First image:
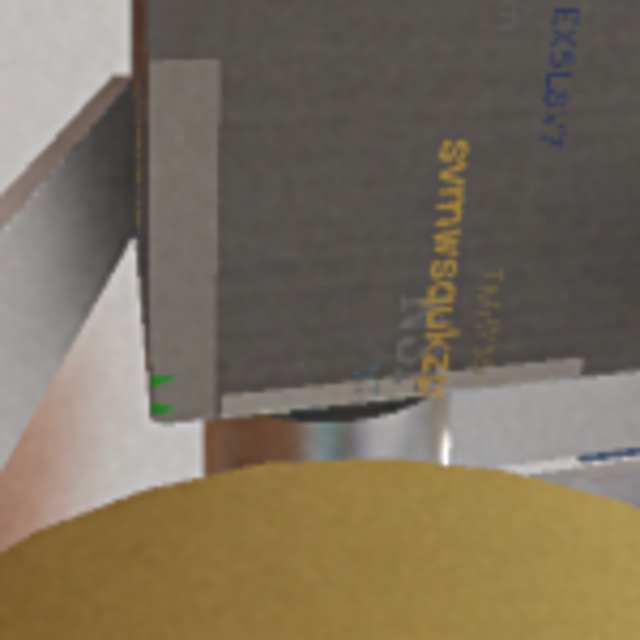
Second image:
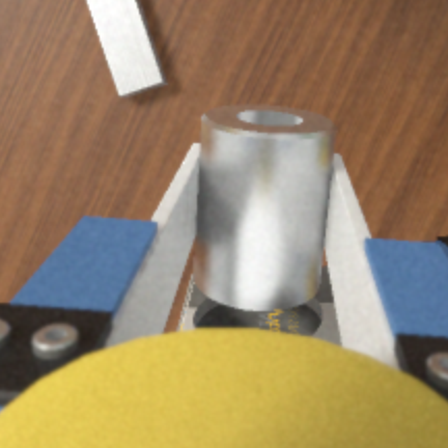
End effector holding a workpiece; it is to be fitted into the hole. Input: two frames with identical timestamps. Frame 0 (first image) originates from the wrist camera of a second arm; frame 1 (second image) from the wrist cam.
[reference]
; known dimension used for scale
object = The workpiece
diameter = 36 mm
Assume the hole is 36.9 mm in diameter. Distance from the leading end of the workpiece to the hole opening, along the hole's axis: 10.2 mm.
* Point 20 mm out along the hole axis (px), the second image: [255, 249]
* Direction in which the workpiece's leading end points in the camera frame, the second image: [-0.08, 0.97, 0.24]
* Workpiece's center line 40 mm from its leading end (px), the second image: [267, 141]
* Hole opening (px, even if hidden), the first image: [351, 292]

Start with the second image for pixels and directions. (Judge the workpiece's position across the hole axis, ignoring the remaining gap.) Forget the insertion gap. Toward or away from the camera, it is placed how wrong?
Too far away from the camera
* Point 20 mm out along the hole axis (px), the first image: [344, 410]

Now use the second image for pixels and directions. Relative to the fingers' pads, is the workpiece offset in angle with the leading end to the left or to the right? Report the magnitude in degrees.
0.0 deg
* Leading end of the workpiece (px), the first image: [328, 356]
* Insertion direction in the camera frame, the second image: [0.04, 0.97, 0.24]
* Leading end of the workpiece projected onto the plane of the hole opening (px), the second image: [258, 308]
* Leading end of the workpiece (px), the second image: [256, 276]
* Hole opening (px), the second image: [258, 313]
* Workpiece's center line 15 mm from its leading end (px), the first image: [326, 449]

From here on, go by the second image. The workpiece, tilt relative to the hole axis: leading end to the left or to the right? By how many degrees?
Left, 6.6 deg

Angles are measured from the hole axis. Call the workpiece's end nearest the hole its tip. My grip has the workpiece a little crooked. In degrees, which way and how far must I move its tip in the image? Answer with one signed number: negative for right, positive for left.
-6.6°

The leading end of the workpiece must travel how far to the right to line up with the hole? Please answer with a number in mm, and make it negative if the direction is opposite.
-0.2
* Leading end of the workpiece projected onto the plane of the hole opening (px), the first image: [331, 294]
